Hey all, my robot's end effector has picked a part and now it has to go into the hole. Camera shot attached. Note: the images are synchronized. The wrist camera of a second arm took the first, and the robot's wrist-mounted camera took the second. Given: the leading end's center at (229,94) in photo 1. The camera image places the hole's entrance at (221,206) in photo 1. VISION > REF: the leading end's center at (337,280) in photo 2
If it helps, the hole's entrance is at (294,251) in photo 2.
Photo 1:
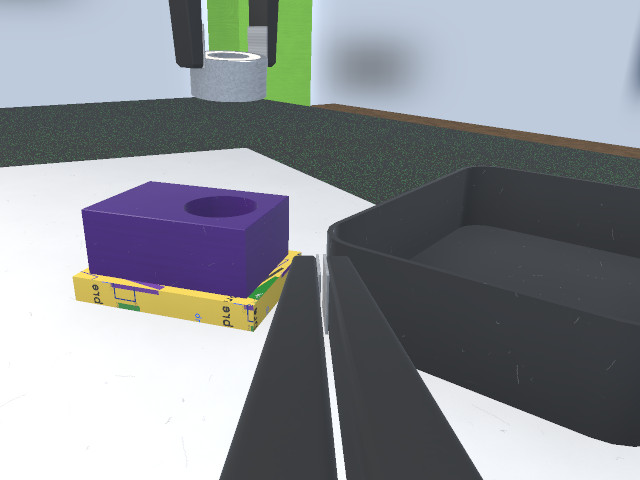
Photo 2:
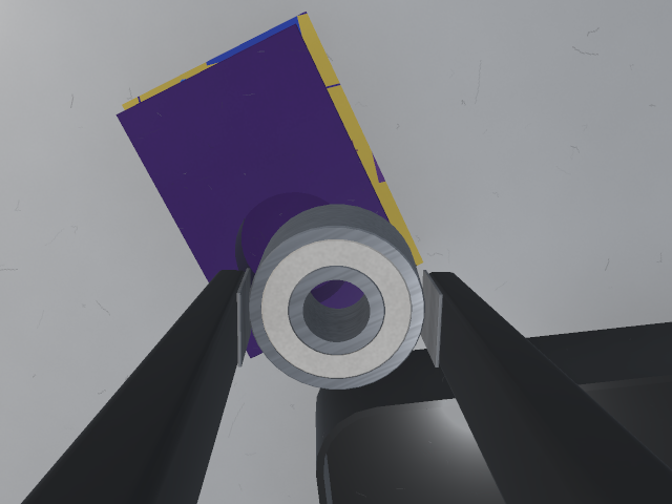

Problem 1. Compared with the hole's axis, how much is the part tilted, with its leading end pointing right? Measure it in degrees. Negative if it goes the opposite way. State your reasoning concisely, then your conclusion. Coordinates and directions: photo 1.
Leading end at (229,94)
10 mm back along its center line: (228,72)
If it were straight, that would be at (228,72)
The difference has a component of 0.3 px right
At about 2.16 px/mm, that's 0.3 / 2.16 = 0.1 mm
Its back end leans asin(0.1 / 10) = 1° that way, so its leading end points left
So: -1

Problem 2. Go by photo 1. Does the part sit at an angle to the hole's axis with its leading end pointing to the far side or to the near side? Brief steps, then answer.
If it were straight, the part would be seen about 84° from end-on
It's seen about 79° from end-on
Its back end leans 84 - 79 = 5° to the near side, so its leading end points to the far side
So: far side

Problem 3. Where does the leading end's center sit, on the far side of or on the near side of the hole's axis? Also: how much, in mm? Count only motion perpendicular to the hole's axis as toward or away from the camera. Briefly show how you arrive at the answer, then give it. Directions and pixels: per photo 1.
Photo 1: leading end at (229,94), hole at (221,206)
Photo 2: leading end at (337,280), hole at (294,251)
Let g be the gap along the axis, d the offset away from photo 1's camera, and s the offset to the right in photo 1
s ≈ 5.6 mm
In photo 1 it looks 53.0 mm out along the axis: 0.96 g + 0.29 d = 53.0
In photo 2 it looks 5.3 mm out along the axis: 0.22 g - 0.84 d + 0.49 s = 5.3
Solving: g = 52.0 mm, d = 10.6 mm
So: far side, 10.6 mm

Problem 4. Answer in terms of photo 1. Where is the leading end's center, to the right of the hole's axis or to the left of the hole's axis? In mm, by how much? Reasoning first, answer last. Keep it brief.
Leading end at (229,94), hole at (221,206)
Gap along the axis ≈ 52.1 mm
Pushed straight in, it lands at (232,199)
Its miss has a component of 11.4 px right
Scale that way ≈ 2.03 px/mm
Offset = 11.4 / 2.03 = 5.6 mm
So: right, 5.6 mm
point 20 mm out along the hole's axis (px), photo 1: (219,165)
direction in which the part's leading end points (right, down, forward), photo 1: [-0.06, 0.90, 0.44]
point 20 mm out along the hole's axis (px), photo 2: (292,267)
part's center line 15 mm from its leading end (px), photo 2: (336,306)
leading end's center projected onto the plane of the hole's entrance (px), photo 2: (331,234)

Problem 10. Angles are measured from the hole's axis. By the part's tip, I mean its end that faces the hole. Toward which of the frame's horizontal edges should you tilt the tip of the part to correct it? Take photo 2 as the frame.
Toward the bottom edge

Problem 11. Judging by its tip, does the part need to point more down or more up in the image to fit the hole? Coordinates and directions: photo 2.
down
